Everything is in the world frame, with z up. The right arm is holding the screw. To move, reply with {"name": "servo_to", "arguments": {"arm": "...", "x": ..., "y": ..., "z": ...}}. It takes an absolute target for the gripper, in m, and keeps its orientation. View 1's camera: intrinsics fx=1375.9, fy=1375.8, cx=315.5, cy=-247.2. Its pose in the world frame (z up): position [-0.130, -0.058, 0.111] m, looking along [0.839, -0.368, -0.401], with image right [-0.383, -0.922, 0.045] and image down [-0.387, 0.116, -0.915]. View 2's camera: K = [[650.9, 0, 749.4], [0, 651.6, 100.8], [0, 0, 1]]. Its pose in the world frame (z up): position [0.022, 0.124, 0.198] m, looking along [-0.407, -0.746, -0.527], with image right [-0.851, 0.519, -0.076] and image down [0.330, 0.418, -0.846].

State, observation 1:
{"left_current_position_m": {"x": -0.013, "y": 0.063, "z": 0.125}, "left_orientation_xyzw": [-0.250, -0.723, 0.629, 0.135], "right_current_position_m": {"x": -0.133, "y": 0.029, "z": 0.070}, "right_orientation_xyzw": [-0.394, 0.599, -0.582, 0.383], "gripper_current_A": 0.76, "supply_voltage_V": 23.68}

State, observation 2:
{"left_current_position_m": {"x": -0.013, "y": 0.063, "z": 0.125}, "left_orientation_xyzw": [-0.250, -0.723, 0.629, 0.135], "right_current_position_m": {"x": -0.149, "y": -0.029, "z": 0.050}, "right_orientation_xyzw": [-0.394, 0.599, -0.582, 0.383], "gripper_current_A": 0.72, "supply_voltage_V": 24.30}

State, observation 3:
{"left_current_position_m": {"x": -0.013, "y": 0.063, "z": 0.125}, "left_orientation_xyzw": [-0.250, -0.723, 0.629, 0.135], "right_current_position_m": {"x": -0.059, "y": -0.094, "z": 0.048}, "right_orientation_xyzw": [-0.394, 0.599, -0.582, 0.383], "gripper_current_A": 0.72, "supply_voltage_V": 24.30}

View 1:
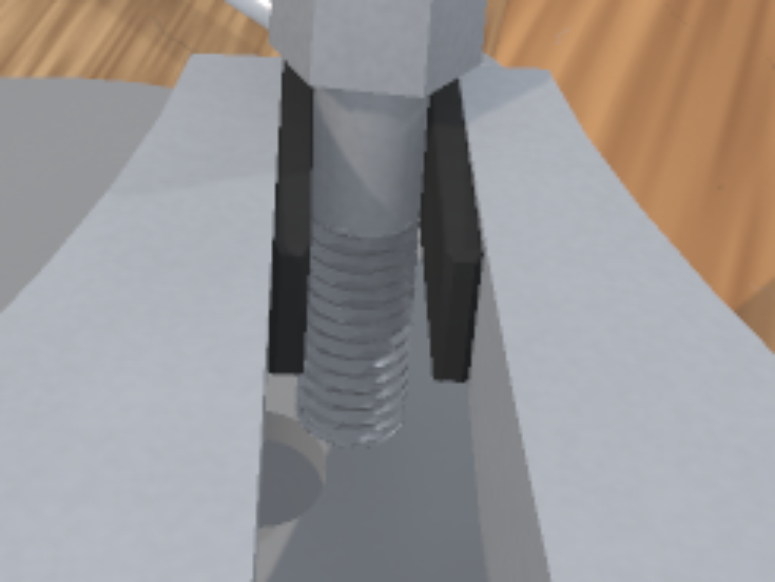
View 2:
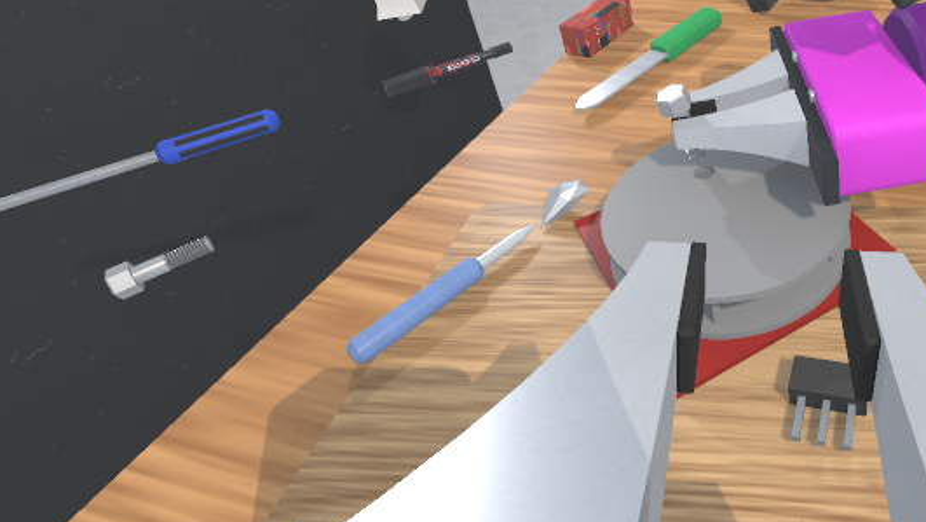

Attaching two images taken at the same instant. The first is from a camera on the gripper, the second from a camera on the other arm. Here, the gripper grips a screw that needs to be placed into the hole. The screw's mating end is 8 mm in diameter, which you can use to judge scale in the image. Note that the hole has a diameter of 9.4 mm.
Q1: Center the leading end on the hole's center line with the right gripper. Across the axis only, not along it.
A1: {"name": "servo_to", "arguments": {"arm": "right", "x": -0.058, "y": -0.088, "z": 0.048}}
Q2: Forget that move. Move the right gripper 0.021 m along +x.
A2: {"name": "servo_to", "arguments": {"arm": "right", "x": -0.038, "y": -0.094, "z": 0.048}}
